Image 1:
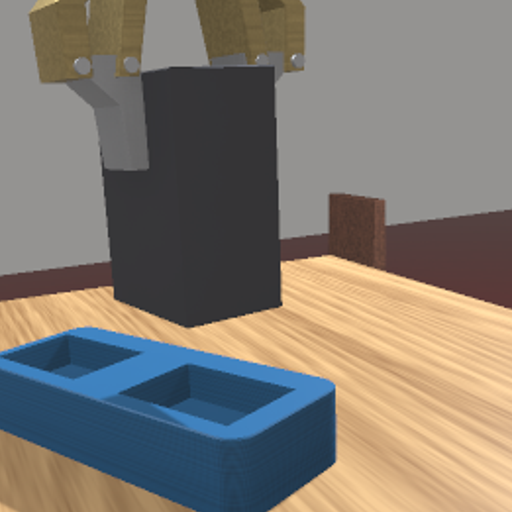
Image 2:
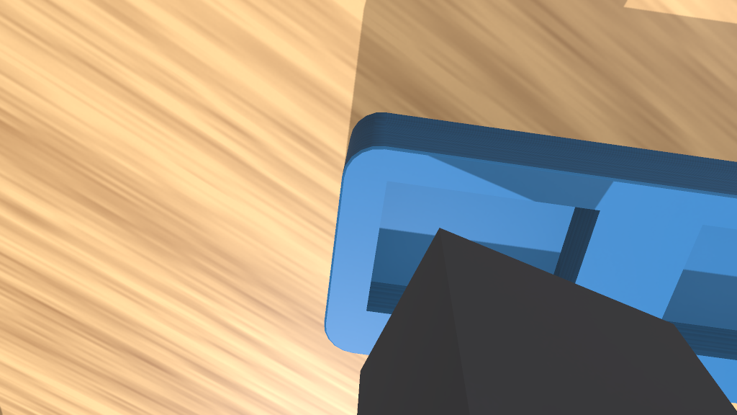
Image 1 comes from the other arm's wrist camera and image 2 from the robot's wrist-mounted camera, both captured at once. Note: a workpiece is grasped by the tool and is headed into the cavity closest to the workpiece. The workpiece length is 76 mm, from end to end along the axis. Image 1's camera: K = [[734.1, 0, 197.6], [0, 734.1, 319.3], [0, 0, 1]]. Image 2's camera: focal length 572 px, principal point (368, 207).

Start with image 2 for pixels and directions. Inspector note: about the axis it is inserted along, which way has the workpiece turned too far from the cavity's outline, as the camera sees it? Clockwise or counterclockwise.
clockwise

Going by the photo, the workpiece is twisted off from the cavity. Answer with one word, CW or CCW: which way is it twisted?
CW

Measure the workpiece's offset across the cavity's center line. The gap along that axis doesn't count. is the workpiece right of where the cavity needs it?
yes

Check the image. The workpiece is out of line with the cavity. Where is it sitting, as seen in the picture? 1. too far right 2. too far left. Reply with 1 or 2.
1

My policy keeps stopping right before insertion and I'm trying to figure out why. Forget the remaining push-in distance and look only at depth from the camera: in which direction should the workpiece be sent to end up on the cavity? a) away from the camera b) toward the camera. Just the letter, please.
b

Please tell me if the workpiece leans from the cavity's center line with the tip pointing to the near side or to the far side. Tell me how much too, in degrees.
0 degrees

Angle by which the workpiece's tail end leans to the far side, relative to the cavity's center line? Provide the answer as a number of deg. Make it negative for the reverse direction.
0
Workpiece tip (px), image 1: (194, 303)
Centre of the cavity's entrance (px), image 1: (205, 391)
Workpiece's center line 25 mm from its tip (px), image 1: (189, 231)
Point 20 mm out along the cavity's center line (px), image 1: (202, 337)
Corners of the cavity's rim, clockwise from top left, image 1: (117, 392), (188, 363), (296, 389), (227, 426)
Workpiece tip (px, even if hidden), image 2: (511, 346)
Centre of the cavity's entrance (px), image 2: (477, 263)
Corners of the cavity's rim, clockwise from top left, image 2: (387, 181), (600, 210), (557, 336), (366, 310)
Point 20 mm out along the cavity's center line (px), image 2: (489, 310)
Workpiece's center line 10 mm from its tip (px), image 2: (521, 381)
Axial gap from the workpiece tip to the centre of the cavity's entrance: 31.7 mm
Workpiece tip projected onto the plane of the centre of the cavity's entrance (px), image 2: (487, 265)
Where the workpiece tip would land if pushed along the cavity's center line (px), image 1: (200, 389)
